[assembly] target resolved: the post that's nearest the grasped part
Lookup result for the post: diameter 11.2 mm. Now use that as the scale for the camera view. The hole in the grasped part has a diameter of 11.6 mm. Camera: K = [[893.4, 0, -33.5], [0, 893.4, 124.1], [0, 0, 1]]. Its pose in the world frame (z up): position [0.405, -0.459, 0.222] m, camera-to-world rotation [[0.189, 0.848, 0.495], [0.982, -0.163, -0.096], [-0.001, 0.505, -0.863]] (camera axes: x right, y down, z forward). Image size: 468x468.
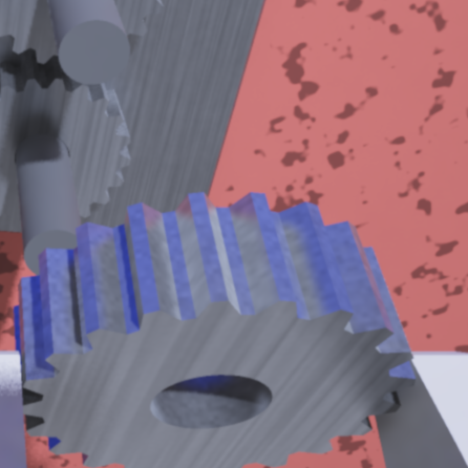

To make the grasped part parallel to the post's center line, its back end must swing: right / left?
right
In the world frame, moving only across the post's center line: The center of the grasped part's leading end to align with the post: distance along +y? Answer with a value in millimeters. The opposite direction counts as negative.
-3.2
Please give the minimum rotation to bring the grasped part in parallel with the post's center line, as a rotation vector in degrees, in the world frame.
[-3, -17, 0]
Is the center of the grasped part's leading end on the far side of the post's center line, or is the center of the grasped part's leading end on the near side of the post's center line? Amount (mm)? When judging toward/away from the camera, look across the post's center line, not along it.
far side, 4.1 mm
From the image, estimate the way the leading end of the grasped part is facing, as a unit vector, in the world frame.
[-0.29, 0.05, -0.96]
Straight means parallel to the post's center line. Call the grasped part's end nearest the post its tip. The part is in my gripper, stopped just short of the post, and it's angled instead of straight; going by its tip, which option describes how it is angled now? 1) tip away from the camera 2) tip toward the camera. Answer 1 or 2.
2
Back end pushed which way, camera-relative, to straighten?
Toward the camera.
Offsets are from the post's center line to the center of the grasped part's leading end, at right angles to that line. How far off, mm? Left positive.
-2.6 mm
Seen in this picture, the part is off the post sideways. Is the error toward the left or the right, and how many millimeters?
Toward the right, 2.6 mm
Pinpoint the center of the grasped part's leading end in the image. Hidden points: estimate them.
[191, 302]
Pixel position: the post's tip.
[94, 53]
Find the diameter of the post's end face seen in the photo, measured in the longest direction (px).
72 px
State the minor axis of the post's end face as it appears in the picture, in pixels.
63 px
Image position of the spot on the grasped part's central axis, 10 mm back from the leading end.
[208, 390]
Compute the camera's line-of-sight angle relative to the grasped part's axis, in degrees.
59°
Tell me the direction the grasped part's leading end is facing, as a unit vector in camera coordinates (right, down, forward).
[0.00, -0.73, 0.68]
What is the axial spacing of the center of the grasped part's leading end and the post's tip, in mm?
54.2 mm
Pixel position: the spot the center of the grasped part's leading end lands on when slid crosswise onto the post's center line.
[157, 280]
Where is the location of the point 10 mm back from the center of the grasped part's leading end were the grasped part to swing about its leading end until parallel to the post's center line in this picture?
[213, 372]
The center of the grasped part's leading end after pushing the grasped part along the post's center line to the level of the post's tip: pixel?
[117, 70]
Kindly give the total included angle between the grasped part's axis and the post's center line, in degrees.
17°
